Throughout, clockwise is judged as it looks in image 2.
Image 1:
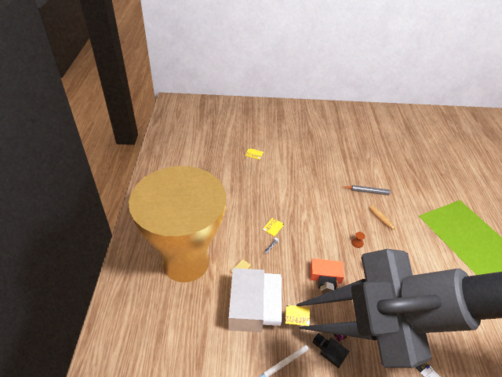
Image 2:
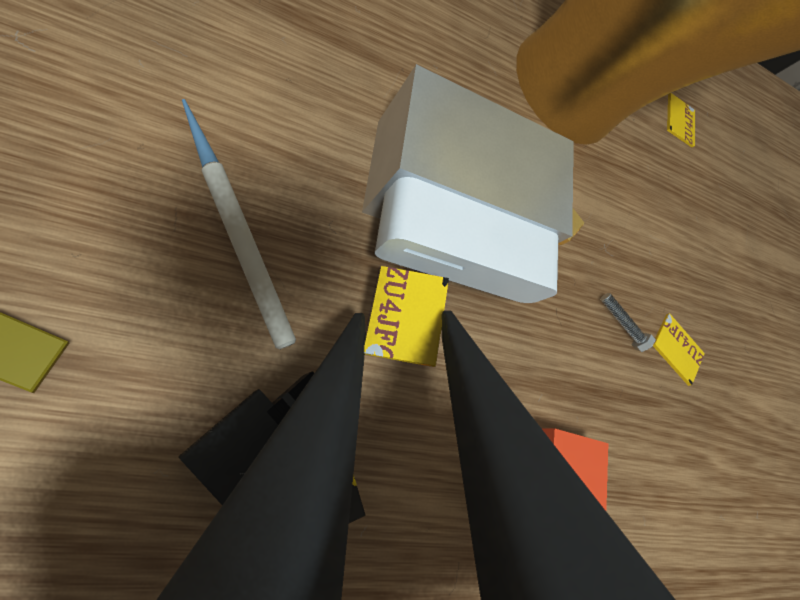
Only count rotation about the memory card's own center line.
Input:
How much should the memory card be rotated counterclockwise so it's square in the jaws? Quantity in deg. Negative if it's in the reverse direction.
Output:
4

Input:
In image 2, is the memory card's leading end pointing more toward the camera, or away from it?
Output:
Away
